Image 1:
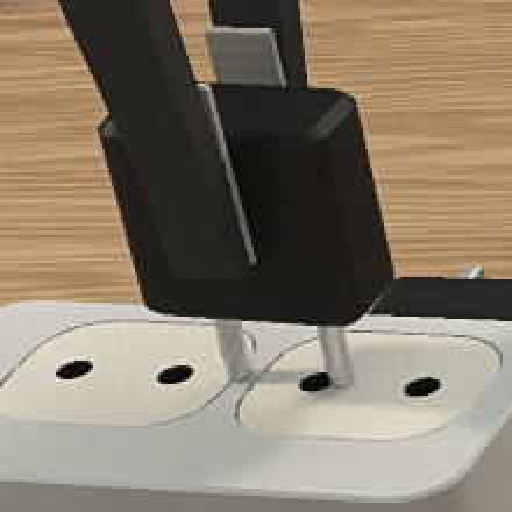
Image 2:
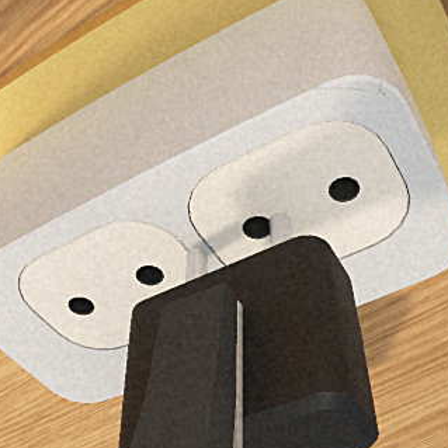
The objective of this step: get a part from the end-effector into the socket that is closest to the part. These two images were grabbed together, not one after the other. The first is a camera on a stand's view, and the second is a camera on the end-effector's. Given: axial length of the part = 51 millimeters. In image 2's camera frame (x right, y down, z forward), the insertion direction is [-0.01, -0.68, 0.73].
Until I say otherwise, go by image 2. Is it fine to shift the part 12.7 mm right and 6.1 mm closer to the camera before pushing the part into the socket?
Yes. It's already straight, so go ahead.
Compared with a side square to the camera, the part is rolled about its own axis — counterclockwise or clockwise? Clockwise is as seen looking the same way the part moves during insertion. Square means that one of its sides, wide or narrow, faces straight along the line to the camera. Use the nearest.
Counterclockwise
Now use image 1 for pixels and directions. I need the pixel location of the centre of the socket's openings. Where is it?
(369, 384)
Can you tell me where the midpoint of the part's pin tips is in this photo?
(291, 379)
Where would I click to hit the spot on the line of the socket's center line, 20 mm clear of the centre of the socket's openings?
(344, 280)
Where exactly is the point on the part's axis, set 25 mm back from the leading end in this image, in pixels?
(260, 249)
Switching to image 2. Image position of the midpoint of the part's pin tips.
(237, 237)
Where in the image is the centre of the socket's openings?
(300, 209)
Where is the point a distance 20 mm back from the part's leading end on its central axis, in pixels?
(240, 311)
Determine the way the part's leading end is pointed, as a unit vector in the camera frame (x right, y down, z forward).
[-0.03, -0.68, 0.73]
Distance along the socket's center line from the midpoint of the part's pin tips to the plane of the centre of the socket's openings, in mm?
0.3 mm
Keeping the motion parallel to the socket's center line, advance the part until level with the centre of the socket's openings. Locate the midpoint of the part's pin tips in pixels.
(237, 236)
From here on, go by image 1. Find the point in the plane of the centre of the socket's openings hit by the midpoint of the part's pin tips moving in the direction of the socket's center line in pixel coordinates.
(292, 380)
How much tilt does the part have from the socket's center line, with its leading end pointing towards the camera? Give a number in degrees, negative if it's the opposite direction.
-1
